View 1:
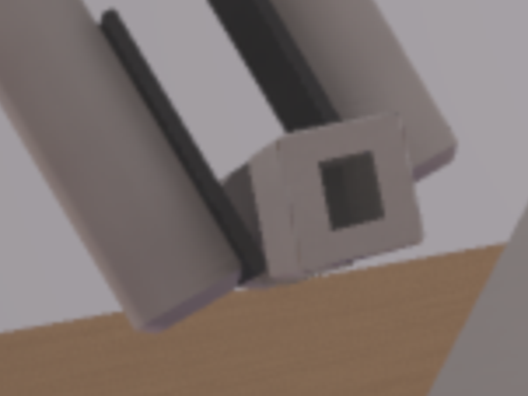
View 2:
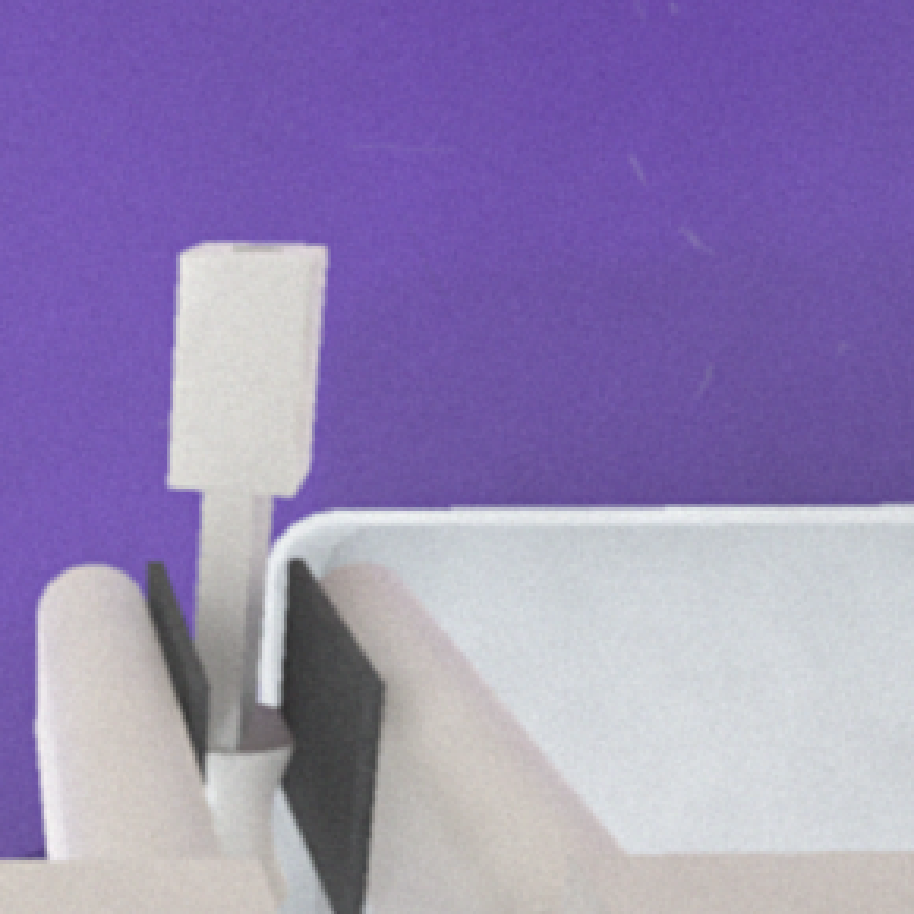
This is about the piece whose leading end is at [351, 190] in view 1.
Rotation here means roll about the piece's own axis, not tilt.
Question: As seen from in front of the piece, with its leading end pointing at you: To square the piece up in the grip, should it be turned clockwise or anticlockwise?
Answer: anticlockwise
